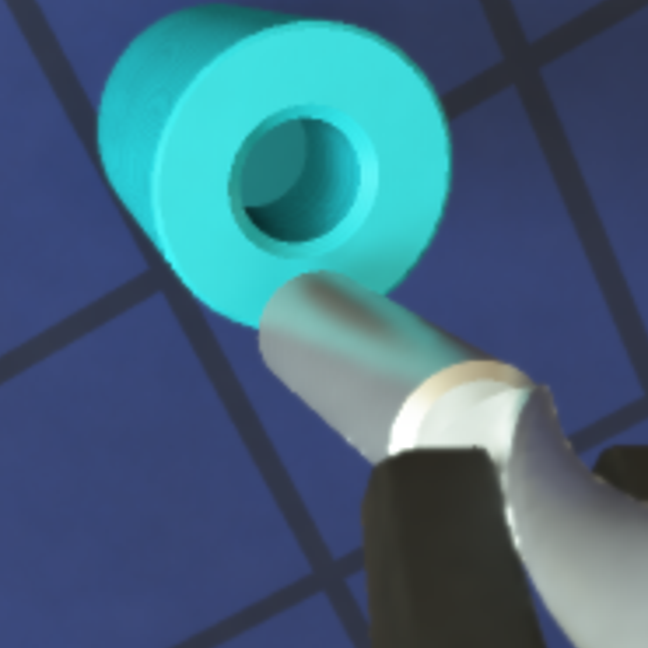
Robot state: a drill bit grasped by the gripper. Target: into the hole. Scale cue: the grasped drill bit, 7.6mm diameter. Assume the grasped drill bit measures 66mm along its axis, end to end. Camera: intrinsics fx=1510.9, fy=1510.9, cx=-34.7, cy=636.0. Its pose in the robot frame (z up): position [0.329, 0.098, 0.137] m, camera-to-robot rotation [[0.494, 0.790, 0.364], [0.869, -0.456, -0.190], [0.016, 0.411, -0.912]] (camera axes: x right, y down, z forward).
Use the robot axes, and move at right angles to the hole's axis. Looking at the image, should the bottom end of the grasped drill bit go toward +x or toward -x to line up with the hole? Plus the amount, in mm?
8.2 mm -x
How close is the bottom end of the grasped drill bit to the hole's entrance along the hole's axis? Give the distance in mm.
Can't tell exactly from nearly end-on: about 0 to 5 mm. A side view would help.
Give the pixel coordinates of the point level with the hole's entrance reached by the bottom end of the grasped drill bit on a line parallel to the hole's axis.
(306, 320)
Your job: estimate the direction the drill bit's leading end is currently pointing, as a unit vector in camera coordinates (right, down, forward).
[-0.04, -0.37, 0.93]
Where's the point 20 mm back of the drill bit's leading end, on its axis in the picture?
(411, 397)
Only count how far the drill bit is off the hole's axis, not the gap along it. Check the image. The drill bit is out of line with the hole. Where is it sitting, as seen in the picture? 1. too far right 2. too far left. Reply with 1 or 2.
1
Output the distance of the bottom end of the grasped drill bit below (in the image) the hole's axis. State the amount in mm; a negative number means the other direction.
8.8
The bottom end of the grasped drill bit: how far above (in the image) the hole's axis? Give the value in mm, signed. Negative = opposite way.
-8.8
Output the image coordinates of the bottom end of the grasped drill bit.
(313, 328)
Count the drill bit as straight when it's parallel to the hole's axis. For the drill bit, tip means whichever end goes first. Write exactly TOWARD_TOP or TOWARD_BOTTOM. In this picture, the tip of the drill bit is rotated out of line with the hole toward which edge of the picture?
TOWARD_BOTTOM
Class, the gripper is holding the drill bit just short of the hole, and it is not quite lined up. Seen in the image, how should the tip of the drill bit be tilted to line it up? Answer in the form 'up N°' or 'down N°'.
up 2°
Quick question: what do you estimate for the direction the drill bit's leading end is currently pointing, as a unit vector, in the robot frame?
[0.02, -0.04, -1.00]
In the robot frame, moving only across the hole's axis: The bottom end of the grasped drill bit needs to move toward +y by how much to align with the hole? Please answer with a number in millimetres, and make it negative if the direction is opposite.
3.5
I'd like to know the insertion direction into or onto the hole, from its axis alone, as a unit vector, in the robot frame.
[0.00, 0.00, -1.00]
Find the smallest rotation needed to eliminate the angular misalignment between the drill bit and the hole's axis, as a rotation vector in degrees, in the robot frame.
[3, 1, 0]
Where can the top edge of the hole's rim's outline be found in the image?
(308, 119)
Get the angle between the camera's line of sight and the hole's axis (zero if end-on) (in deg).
15
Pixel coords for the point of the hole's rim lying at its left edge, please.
(242, 183)
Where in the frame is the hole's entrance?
(303, 183)
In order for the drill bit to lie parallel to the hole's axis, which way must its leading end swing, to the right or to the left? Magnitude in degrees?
2° right
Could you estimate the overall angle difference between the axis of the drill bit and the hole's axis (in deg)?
3
